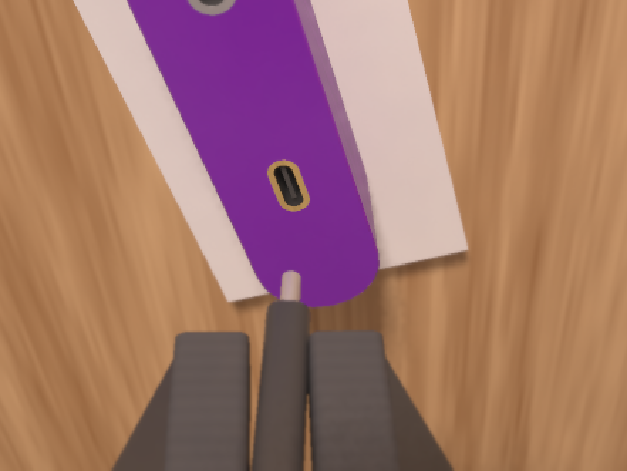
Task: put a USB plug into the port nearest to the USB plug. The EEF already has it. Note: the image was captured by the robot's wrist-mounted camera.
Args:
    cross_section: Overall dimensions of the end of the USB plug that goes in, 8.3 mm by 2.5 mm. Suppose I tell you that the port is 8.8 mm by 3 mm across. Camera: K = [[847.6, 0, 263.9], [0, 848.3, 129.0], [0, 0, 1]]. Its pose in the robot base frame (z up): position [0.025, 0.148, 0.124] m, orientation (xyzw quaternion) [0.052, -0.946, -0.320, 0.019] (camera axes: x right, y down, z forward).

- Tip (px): (291, 291)
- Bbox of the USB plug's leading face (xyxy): [281, 269, 300, 311]
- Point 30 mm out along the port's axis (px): (294, 340)
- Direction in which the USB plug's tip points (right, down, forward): [0.08, -0.60, 0.80]
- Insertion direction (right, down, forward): [0.00, -0.61, 0.79]
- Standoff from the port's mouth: 22.5 mm
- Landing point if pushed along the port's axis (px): (287, 181)
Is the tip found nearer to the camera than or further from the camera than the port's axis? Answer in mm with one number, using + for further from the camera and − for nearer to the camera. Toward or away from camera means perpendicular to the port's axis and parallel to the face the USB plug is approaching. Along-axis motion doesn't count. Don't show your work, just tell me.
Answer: -1.0
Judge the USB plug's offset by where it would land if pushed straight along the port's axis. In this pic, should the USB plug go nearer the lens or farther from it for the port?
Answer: Farther
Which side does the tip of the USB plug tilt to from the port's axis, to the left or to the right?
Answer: Right
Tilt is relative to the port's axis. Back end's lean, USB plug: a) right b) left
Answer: b
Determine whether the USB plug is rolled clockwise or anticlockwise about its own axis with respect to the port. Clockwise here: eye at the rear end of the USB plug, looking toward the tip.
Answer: Clockwise
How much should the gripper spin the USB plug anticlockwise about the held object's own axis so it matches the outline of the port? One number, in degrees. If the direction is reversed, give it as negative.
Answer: 17
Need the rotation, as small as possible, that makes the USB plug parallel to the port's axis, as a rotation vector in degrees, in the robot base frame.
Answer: [0, -5, 0]
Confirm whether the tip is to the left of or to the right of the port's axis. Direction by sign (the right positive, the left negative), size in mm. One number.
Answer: -0.2
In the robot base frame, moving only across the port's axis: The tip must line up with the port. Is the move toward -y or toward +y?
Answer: +y
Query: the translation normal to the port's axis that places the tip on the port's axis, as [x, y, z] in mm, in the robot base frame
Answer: [-0.3, 0.9, 0.0]
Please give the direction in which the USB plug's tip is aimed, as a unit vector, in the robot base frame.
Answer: [-0.08, 0.00, -1.00]
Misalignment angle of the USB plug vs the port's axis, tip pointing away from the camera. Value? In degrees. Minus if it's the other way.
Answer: 1
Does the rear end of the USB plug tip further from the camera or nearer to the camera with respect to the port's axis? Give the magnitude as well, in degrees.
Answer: 1 deg nearer
